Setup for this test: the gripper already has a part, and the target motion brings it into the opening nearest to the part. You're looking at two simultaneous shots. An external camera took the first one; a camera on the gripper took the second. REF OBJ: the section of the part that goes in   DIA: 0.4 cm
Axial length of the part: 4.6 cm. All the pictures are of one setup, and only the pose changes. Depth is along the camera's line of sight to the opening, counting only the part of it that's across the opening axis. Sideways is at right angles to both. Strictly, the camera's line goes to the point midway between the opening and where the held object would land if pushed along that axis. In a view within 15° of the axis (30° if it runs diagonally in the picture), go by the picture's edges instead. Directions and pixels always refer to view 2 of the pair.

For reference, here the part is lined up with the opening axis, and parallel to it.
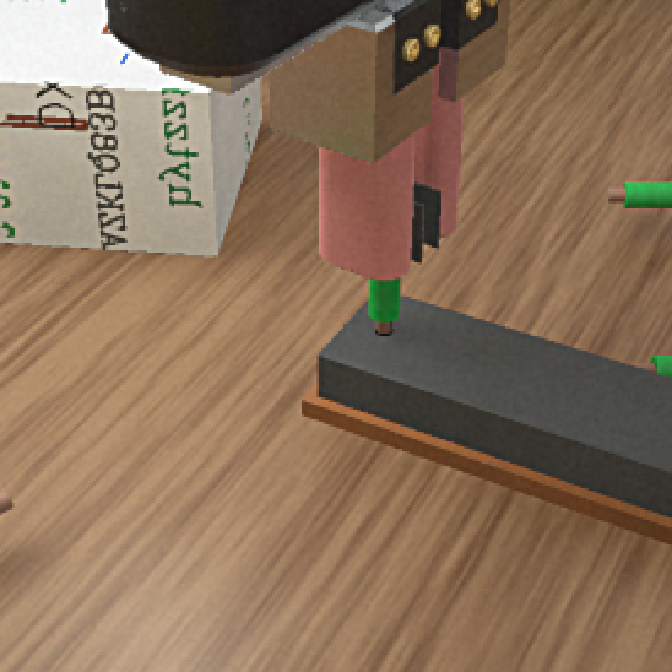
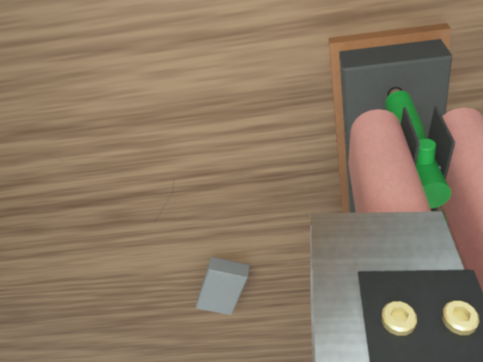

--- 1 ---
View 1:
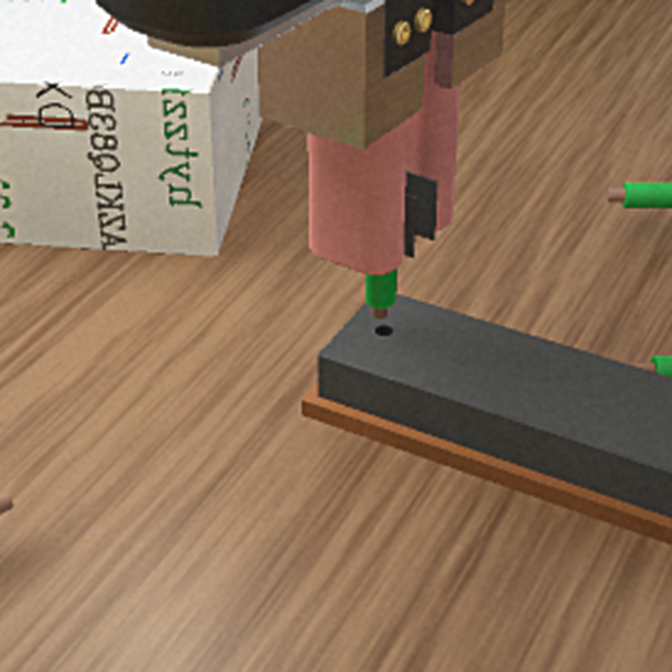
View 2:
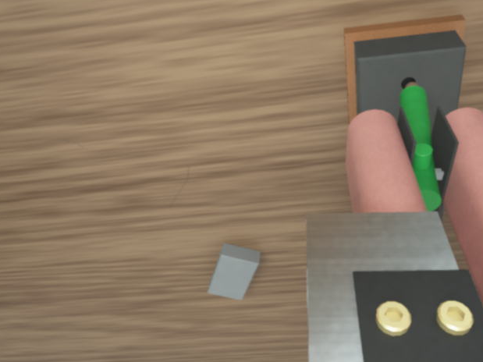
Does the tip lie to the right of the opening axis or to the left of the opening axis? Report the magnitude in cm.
0.06 cm right
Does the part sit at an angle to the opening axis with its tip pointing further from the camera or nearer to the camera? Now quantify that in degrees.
1.1° nearer
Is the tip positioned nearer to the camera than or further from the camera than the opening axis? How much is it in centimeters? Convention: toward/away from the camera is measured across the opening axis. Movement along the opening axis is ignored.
0.11 cm nearer
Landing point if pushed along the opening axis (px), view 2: x=409, y=80
